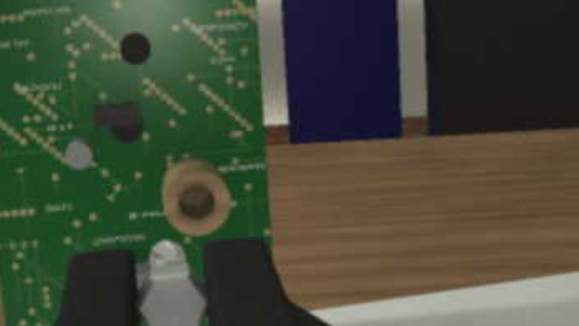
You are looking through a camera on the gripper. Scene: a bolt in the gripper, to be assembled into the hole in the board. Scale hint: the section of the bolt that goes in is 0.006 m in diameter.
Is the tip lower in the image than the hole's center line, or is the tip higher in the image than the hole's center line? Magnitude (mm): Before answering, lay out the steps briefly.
Tip at (167, 257), hole at (197, 203)
Gap along the axis ≈ 34.4 mm
Pushed straight in, it lands at (161, 210)
Its miss has a component of 6.3 px toward the bottom of the picture
Scale that way ≈ 4.76 px/mm
Offset = 6.3 / 4.76 = 1.3 mm
So: lower, 1.3 mm
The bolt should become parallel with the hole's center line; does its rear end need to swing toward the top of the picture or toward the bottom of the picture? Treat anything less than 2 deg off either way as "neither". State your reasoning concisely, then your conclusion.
Tip at (167, 257)
20 mm back along its center line: (171, 295)
If it were straight, that would be at (171, 295)
The difference has a component of 0.0 px toward the bottom of the picture
At about 6.53 px/mm, that's 0.0 / 6.53 = 0.0 mm
Its rear end leans asin(0.0 / 20) = 0° that way
So: neither
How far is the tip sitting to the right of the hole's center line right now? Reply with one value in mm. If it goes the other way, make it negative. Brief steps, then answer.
Tip at (167, 257), hole at (197, 203)
Gap along the axis ≈ 34.4 mm
Pushed straight in, it lands at (161, 210)
Its miss has a component of 35.6 px left
Scale that way ≈ 4.87 px/mm
Offset = 35.6 / 4.87 = 7.3 mm
So: -7.3
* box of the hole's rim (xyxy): [179, 185, 215, 220]
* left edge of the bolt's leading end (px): (149, 257)
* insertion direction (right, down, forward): [-0.08, -0.18, 0.98]
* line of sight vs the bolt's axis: 16 deg
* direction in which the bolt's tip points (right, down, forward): [-0.08, -0.18, 0.98]
